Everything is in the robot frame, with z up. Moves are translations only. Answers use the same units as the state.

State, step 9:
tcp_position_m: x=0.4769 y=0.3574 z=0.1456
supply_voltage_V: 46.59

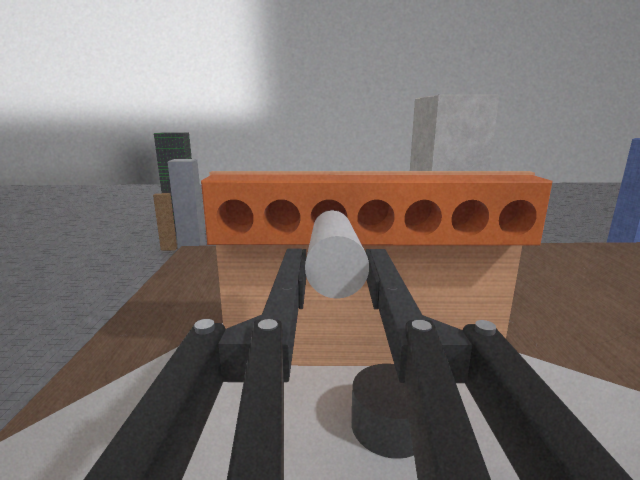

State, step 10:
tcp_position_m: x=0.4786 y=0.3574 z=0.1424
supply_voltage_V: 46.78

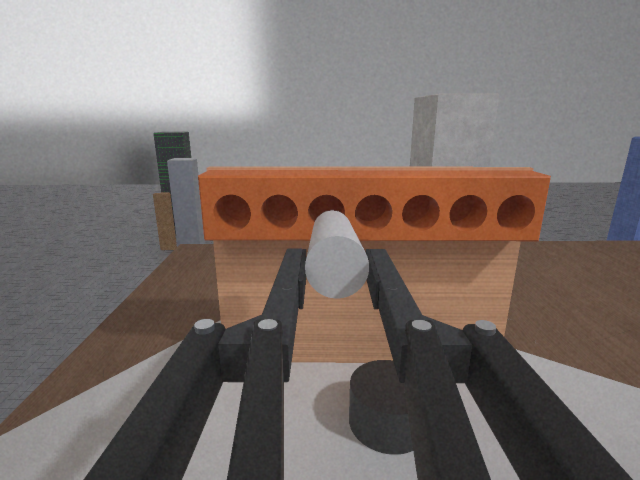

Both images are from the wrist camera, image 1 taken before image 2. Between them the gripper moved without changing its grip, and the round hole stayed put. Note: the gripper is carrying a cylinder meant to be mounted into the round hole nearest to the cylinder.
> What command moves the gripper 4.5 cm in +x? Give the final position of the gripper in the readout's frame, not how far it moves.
x=0.5236 y=0.3574 z=0.1424
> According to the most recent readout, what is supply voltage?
46.78 V
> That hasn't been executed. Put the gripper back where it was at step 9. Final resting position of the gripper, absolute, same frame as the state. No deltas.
x=0.4769 y=0.3574 z=0.1456
